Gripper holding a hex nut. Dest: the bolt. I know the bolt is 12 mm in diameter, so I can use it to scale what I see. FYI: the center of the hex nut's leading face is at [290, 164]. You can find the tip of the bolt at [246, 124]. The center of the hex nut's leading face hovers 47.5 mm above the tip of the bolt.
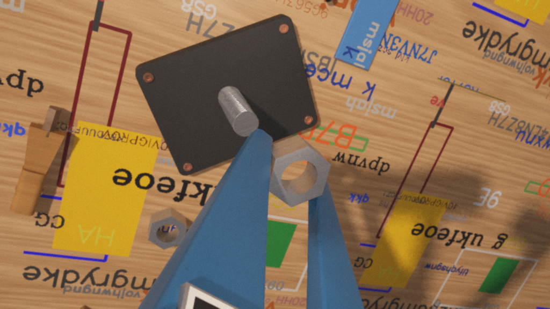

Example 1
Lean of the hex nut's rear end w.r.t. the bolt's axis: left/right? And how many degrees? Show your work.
Leading end at [290, 164]
10 mm back along its center line: [299, 177]
If it were straight, that would be at [299, 177]
The difference has a component of 0.0 px right
At about 2.98 px/mm, that's 0.0 / 2.98 = 0.0 mm
Its rear end leans asin(0.0 / 10) = 0° that way
Answer: 0 degrees
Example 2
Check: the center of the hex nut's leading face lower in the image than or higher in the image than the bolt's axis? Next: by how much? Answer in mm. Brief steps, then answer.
Leading end at [290, 164], bolt at [246, 124]
Gap along the axis ≈ 47.5 mm
Pushed straight on, it lands at [257, 117]
Its miss has a component of 6.0 px up in the image
Scale that way ≈ 2.17 px/mm
Offset = 6.0 / 2.17 = 2.8 mm
Answer: Higher, 2.8 mm
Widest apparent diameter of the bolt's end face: 27 px
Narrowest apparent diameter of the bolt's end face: 24 px
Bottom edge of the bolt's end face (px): [246, 136]
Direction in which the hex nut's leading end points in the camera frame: [-0.27, -0.41, 0.87]
